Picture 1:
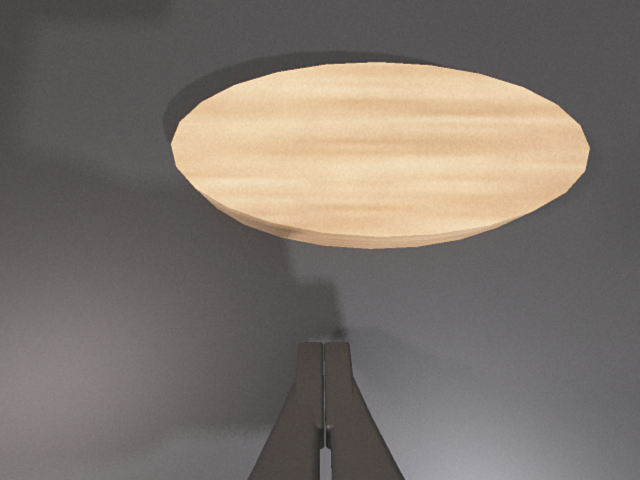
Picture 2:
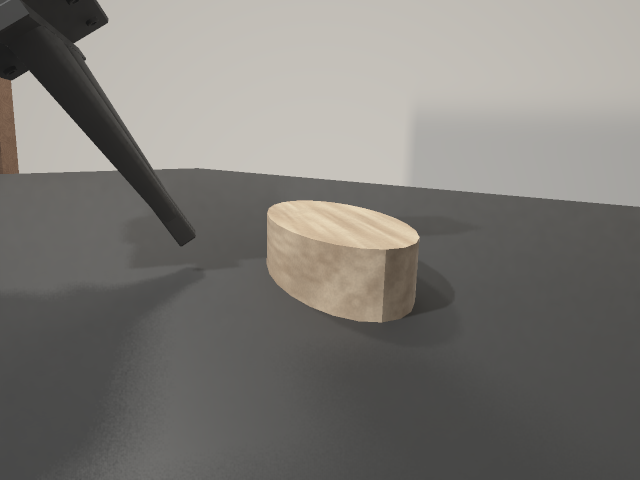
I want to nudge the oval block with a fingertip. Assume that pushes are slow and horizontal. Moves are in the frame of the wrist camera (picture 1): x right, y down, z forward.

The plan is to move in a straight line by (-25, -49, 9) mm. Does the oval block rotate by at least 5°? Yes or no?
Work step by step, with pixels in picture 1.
The push goes from (323, 351) to (241, 184).
In picture 1, it goes mostly up.
The center of mass is at (374, 160).
The push's line passes left of the center of mass.
Pushing up, left of the center of mass, turns it clockwise.
Answer: Yes

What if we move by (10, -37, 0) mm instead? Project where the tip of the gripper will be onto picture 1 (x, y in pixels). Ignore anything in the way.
(358, 220)

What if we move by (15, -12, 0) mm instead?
(376, 309)
